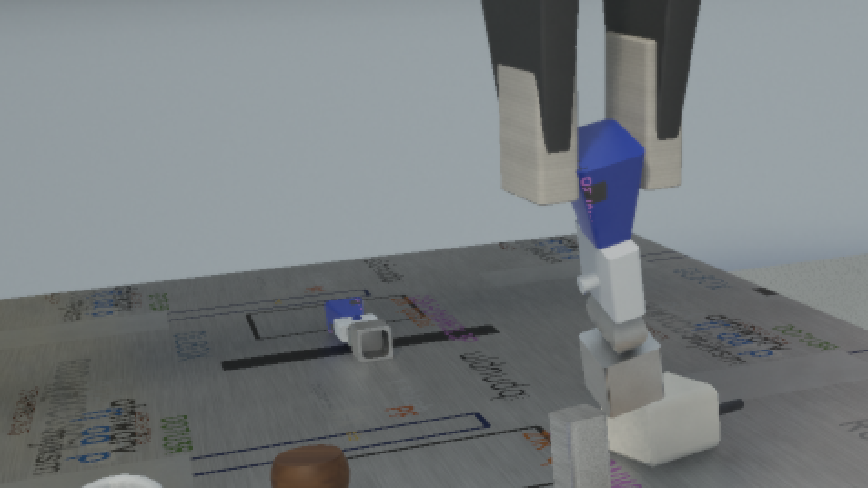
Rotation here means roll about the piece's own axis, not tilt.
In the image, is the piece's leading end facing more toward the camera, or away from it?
Away
